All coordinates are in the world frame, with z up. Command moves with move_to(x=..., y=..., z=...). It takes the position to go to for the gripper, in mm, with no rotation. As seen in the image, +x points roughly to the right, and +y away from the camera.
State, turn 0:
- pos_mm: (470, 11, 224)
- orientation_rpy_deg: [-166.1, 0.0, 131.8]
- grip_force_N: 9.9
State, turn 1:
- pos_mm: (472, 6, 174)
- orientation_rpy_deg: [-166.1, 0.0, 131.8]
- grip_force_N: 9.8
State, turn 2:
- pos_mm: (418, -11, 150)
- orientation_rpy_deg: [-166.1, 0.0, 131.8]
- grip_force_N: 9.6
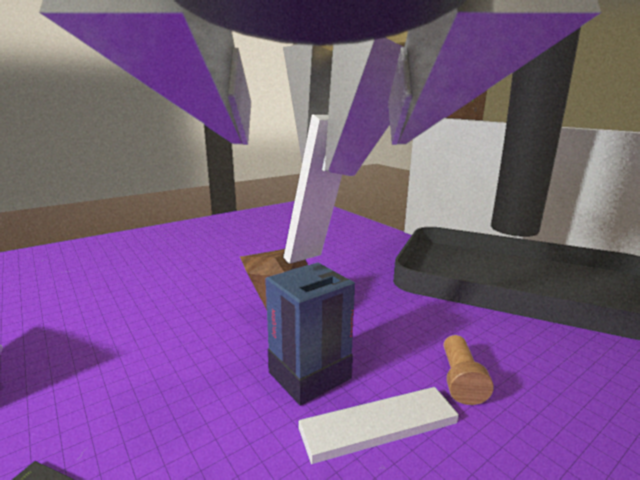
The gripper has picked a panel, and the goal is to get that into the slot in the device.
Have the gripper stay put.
move_to(x=418, y=-11, z=150)
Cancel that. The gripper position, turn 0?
(470, 11, 224)
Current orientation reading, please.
[-166.1, 0.0, 131.8]
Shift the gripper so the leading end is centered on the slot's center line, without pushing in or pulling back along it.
move_to(x=430, y=-25, z=150)
